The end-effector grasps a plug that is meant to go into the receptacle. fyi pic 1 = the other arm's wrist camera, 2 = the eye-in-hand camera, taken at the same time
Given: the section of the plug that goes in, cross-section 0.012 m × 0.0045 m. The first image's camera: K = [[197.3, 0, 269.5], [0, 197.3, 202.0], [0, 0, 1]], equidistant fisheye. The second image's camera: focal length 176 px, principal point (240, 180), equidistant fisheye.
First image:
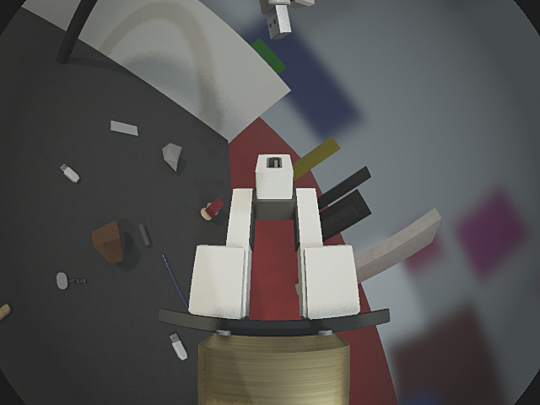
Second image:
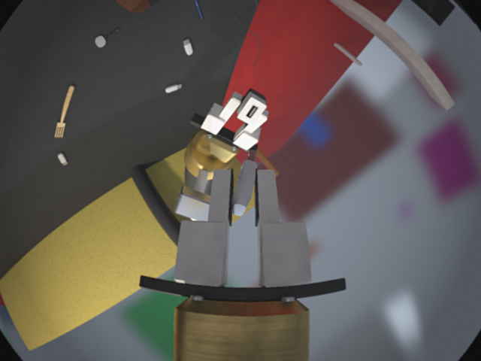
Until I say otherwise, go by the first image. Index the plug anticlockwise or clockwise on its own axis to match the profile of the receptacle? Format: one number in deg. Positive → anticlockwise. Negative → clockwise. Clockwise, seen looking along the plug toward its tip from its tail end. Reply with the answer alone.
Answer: -17
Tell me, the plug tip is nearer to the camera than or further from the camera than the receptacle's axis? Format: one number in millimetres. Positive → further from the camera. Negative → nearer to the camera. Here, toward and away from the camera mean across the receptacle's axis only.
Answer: -6.9
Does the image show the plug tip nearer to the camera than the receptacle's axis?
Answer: yes
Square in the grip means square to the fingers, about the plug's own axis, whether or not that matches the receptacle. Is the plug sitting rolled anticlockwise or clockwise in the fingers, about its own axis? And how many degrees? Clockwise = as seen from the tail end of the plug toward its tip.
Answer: 15° clockwise
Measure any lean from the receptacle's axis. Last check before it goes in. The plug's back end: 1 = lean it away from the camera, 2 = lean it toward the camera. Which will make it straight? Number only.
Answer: 1
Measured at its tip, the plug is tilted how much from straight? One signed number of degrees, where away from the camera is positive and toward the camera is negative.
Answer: +4°
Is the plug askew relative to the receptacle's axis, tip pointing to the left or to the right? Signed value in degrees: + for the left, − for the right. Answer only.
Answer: -8
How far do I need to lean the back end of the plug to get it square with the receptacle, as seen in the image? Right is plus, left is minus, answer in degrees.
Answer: 8°
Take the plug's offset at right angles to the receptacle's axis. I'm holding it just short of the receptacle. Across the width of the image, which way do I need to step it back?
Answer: To the left.
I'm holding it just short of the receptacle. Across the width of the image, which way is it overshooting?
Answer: To the right.
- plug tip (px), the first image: (280, 36)
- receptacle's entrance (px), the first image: (274, 162)
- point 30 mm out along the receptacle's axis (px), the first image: (273, 97)
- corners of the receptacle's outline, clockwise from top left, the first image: (269, 157), (279, 157), (280, 167), (268, 167)
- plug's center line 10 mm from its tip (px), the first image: (276, 13)
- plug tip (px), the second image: (251, 157)
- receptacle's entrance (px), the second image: (251, 111)
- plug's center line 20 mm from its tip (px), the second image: (246, 178)
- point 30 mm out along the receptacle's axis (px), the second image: (252, 127)
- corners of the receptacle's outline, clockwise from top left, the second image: (253, 104), (258, 107), (250, 118), (245, 115)
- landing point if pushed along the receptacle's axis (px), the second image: (250, 119)
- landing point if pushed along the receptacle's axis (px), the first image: (280, 167)
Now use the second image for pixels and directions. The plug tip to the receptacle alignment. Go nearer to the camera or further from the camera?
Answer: nearer
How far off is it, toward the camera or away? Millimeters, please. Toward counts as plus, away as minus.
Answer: -7.4 mm
